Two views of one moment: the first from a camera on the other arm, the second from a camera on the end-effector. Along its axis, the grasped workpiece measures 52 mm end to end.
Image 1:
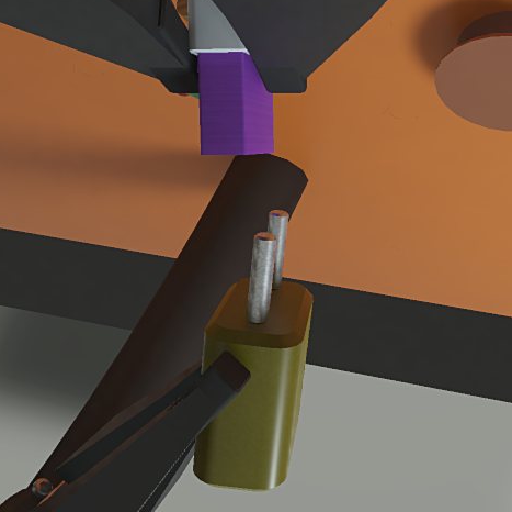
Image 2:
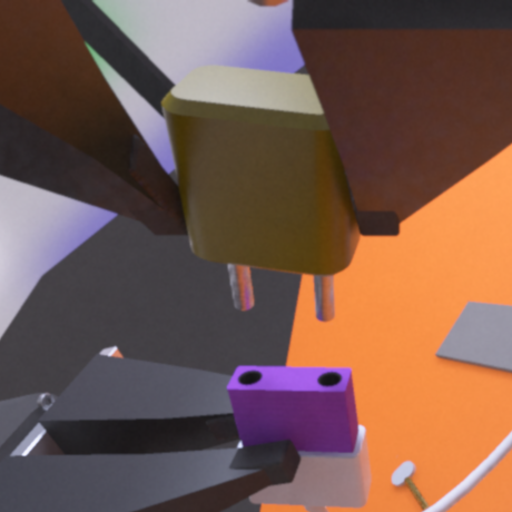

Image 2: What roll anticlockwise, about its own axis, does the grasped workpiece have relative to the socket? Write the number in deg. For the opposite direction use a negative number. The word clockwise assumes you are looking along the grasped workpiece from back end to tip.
-3
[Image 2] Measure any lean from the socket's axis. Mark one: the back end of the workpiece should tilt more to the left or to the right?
left
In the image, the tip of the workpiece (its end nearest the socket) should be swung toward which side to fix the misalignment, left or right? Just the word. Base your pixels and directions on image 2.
right
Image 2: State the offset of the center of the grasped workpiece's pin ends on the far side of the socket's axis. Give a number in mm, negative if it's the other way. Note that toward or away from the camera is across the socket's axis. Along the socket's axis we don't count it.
6.2
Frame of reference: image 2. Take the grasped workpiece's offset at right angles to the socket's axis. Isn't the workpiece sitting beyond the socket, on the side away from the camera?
Yes
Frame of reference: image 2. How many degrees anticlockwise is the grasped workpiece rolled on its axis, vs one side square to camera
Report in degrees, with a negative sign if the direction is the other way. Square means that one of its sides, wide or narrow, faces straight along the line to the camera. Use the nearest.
-20
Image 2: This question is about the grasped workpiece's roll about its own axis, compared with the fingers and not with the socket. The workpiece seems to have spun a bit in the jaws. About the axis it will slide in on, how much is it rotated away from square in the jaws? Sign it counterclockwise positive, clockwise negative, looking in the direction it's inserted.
-8°
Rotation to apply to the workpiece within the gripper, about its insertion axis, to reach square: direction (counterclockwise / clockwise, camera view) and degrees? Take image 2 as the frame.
counterclockwise, 8°
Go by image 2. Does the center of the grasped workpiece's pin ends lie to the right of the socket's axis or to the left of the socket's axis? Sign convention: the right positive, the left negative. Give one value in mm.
1.8
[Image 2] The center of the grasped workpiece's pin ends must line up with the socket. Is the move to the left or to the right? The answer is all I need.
left
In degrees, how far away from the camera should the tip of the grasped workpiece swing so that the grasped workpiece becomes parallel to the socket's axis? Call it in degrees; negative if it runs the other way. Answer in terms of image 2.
-10
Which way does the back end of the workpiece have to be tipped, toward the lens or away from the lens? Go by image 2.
Away from the lens
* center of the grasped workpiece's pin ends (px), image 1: (273, 222)
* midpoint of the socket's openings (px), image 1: (241, 153)
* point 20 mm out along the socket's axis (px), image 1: (243, 249)
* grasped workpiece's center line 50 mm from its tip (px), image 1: (250, 438)
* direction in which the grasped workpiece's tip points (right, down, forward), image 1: [0.13, -0.97, -0.21]
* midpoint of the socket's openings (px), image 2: (289, 378)
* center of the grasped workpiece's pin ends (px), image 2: (284, 311)
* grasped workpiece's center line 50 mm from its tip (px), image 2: (263, 99)
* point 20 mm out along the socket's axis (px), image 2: (275, 304)
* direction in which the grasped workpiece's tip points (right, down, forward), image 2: [-0.04, 0.74, 0.67]
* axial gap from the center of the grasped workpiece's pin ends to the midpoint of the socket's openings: 14.3 mm
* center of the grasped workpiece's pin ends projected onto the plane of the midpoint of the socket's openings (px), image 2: (294, 361)
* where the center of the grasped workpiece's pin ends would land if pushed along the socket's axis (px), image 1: (271, 153)
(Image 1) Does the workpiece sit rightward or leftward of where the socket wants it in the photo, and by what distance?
Rightward, 6.2 mm
